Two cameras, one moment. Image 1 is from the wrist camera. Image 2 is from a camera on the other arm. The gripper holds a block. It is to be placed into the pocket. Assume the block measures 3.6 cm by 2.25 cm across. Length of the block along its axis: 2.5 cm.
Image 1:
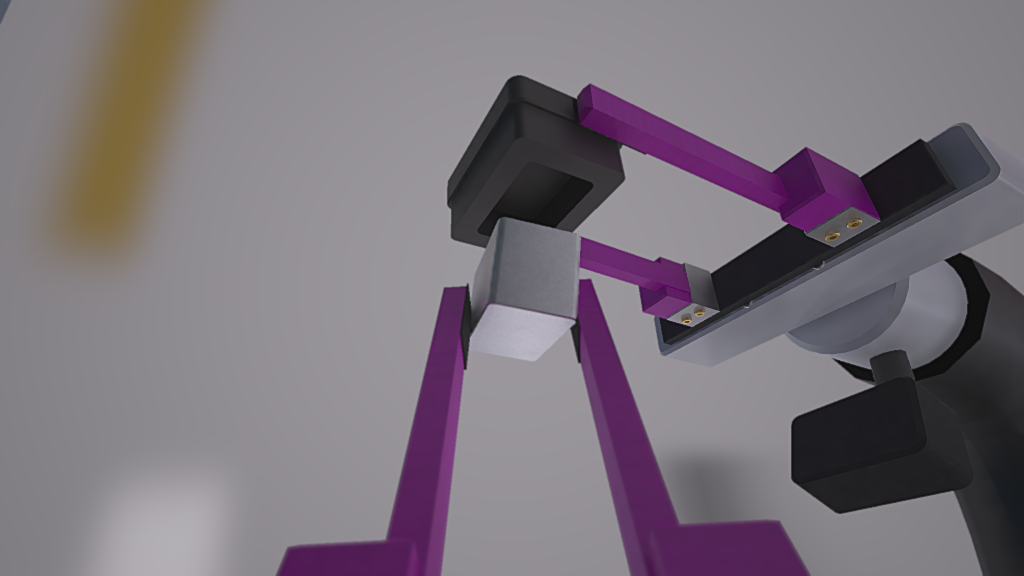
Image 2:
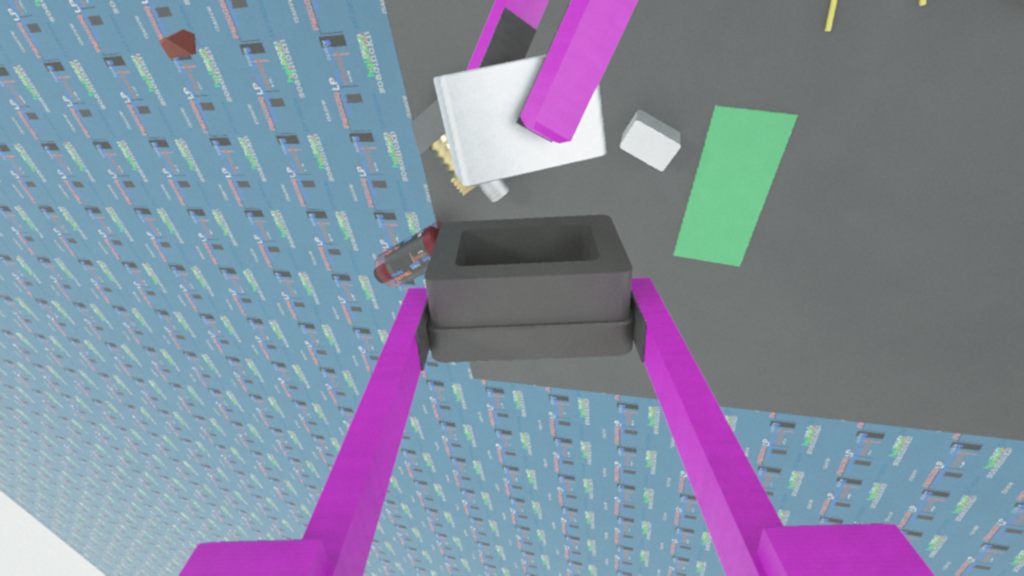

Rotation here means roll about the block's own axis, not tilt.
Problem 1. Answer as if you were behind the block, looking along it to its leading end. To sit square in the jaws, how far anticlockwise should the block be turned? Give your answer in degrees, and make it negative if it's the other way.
17
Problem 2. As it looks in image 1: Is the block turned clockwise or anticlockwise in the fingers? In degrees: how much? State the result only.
clockwise, 17 degrees
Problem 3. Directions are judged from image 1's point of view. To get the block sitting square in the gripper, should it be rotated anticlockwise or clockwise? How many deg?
anticlockwise, 17 degrees
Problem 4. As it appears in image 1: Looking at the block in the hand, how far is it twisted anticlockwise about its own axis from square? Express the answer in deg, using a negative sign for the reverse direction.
-17
